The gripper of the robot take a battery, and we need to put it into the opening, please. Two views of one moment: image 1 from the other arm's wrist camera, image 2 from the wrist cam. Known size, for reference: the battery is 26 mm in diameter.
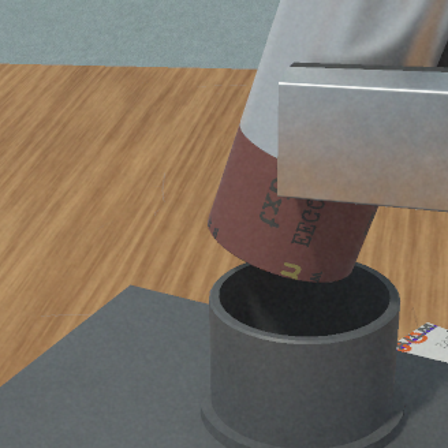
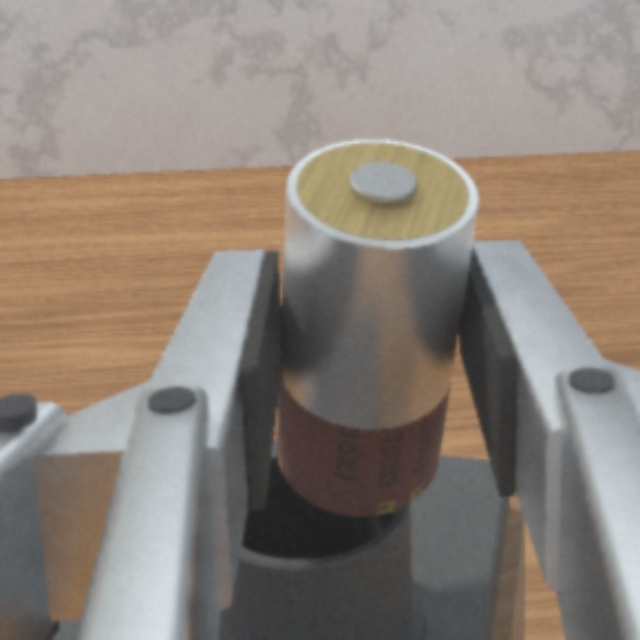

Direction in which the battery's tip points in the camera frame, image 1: [-0.25, 0.83, 0.49]
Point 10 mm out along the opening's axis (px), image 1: x=304, y=239
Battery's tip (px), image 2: x=358, y=448

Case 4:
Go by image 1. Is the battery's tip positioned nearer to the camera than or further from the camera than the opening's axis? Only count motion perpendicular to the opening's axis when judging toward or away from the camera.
Further

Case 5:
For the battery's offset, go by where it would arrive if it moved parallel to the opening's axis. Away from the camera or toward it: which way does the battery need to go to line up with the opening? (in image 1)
toward
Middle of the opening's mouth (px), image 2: x=309, y=499
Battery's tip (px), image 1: x=279, y=244
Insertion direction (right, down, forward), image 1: [0.07, 0.87, 0.49]
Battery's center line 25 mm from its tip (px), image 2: x=369, y=328
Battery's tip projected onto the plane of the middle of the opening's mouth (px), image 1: x=279, y=270
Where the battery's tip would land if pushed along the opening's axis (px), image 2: x=359, y=476
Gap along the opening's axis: 4.9 mm
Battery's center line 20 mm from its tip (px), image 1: x=319, y=137
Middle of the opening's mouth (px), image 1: x=303, y=294
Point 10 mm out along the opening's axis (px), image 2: x=307, y=440

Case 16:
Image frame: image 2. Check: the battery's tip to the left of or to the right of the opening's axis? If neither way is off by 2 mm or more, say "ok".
Right

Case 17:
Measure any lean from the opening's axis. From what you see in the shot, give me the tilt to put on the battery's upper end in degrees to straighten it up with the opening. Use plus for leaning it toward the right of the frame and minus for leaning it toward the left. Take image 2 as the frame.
-4.5°

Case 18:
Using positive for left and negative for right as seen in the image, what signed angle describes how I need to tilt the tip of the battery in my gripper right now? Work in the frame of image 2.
-4.5°
